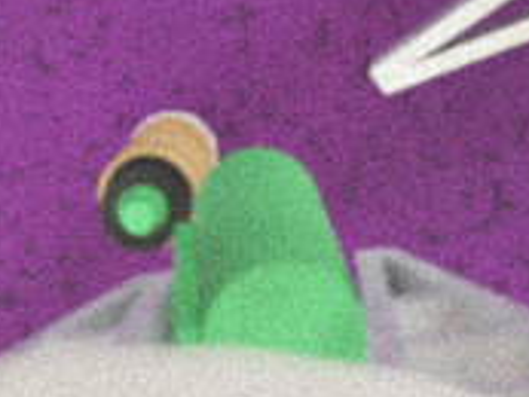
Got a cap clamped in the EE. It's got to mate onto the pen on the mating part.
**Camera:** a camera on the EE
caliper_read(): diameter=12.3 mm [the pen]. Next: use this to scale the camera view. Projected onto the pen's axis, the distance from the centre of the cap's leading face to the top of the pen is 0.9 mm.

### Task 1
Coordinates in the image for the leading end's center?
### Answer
(256, 209)

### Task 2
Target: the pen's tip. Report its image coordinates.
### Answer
(138, 217)

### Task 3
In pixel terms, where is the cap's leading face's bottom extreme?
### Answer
(256, 270)

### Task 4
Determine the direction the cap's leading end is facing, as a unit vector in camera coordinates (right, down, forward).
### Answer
[-0.08, -0.13, 0.99]

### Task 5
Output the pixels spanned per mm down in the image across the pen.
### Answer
7.9

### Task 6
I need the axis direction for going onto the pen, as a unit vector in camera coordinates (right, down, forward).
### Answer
[0.00, -0.07, 1.00]

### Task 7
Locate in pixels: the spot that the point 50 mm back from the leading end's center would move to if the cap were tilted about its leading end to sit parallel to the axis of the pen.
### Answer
(240, 297)

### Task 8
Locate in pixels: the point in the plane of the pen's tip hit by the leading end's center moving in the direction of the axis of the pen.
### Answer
(257, 208)

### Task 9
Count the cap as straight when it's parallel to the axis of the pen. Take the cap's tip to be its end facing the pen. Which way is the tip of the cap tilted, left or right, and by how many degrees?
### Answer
Left, 4 degrees

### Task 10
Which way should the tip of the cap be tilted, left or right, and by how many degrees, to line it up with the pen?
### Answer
Right, 4 degrees

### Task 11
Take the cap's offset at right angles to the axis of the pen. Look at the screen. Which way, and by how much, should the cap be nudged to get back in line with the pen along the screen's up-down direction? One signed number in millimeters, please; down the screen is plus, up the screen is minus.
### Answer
+1 mm

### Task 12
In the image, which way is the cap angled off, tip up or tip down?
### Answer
Tip up

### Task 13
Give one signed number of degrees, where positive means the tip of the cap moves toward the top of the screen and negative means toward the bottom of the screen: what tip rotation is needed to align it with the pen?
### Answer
-3
